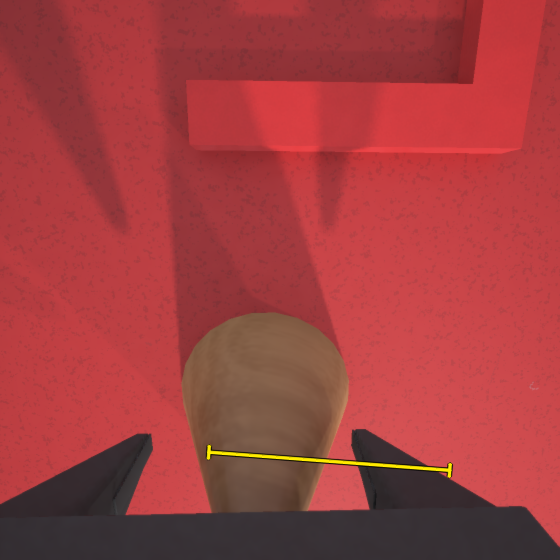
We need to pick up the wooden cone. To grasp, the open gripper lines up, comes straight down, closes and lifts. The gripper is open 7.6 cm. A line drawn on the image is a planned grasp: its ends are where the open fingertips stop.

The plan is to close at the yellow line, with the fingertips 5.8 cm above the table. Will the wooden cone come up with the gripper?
No.
